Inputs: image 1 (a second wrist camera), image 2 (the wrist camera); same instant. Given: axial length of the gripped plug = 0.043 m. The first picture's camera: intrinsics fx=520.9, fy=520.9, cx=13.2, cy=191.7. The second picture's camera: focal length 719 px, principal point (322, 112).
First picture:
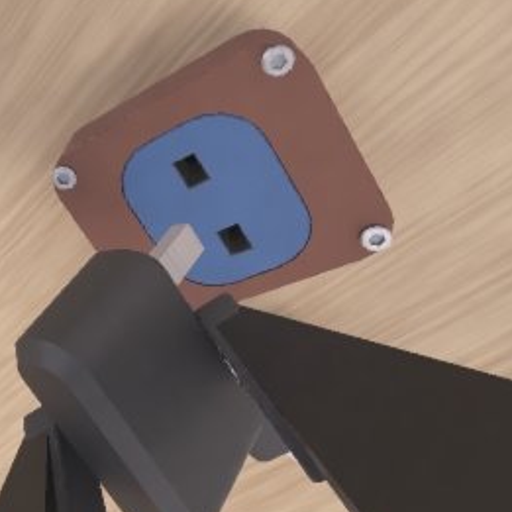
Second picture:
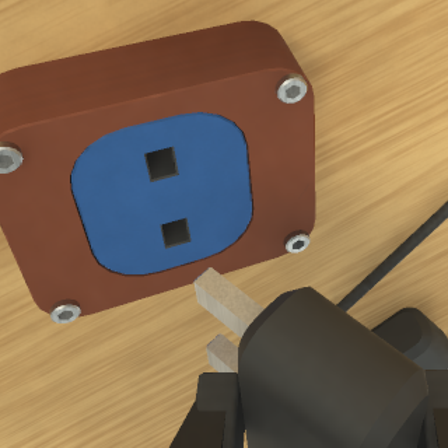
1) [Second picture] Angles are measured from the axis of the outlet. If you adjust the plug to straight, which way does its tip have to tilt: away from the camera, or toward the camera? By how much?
Away from the camera, 4 degrees

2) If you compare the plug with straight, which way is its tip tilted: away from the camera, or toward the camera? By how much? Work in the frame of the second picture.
Toward the camera, 4 degrees

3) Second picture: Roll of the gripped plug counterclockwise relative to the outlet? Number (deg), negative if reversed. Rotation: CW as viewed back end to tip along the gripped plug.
0

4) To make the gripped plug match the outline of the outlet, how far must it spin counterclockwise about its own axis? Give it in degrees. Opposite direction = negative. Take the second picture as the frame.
0

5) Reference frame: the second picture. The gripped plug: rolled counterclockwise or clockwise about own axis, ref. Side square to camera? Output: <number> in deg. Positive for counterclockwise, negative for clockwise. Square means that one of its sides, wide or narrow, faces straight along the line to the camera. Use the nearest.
-20

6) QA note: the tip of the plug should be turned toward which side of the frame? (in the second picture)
Right

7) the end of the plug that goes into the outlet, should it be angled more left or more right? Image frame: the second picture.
right
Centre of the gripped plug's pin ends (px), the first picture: (216, 279)
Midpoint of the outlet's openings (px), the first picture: (213, 206)
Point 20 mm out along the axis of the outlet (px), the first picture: (217, 248)
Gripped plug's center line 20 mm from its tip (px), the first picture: (168, 350)
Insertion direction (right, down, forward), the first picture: [0.29, -0.43, 0.86]
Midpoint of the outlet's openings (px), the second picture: (169, 200)
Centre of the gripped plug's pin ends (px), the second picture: (208, 317)
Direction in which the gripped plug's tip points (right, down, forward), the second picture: [-0.77, -0.44, 0.46]
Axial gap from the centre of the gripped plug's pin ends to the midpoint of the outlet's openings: 31.4 mm
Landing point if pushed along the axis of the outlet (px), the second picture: (172, 199)
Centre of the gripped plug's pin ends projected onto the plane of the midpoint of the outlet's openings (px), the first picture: (210, 207)
